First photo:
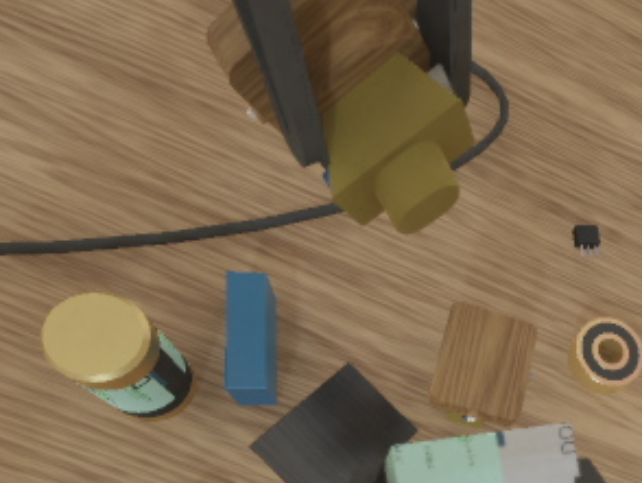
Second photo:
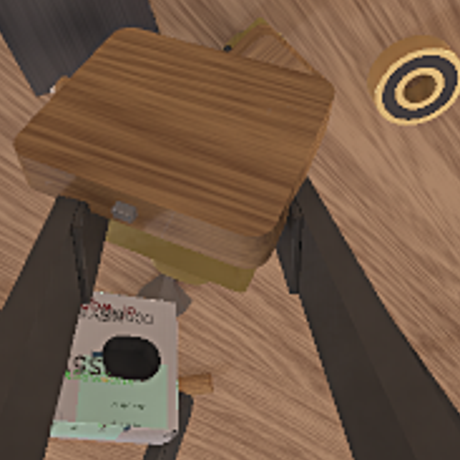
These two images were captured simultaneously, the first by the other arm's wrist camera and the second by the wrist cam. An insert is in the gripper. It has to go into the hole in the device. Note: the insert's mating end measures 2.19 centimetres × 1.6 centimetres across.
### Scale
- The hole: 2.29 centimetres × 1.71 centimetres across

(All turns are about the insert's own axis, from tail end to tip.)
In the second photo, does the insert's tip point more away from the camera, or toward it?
Away
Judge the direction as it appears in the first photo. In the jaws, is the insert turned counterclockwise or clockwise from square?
Counterclockwise
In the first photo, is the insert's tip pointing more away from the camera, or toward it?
Toward
